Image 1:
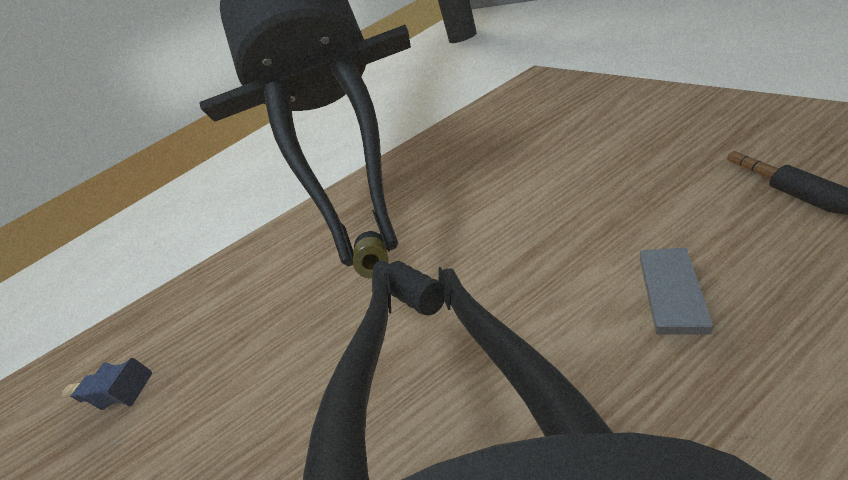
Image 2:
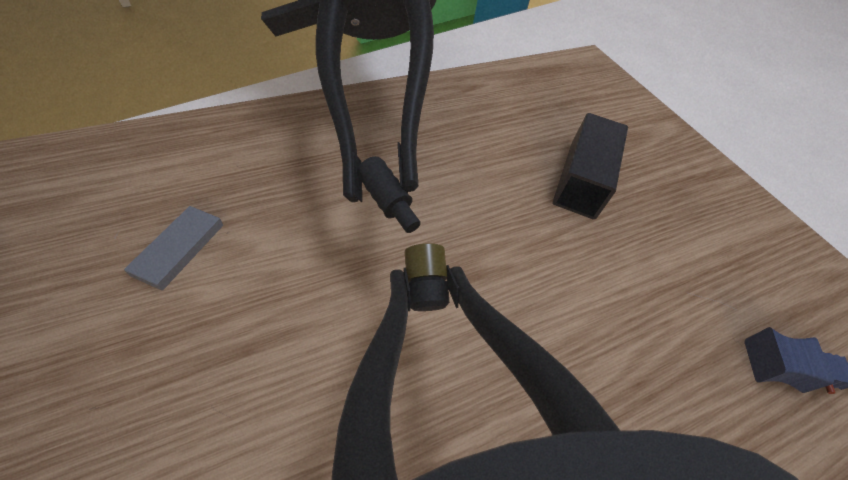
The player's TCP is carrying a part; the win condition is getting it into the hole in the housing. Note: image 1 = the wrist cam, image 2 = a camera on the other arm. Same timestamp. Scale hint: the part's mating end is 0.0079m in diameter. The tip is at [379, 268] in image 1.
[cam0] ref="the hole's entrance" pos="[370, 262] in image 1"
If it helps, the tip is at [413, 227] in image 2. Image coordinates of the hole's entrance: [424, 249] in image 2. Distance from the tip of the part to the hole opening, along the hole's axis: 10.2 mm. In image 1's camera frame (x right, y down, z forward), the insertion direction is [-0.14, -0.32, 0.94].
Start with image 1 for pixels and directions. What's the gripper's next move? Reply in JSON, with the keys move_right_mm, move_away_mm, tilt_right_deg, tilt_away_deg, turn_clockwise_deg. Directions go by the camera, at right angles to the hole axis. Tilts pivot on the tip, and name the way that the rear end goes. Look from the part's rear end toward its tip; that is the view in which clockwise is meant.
{"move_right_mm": -3.9, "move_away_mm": 0.8, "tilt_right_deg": -30, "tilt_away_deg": -1, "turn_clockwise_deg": 0}
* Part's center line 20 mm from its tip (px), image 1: [405, 283]
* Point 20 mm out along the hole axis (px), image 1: [371, 279]
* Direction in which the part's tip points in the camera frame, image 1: [-0.62, -0.26, 0.75]
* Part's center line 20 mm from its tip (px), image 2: [389, 194]
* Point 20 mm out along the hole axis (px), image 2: [421, 205]
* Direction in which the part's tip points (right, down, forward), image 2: [0.55, 0.75, -0.38]
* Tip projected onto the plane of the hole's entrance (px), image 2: [415, 250]
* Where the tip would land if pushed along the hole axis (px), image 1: [379, 260]
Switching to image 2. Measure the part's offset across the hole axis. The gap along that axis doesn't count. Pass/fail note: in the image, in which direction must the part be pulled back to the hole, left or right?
Right
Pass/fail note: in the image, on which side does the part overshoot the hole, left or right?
Left
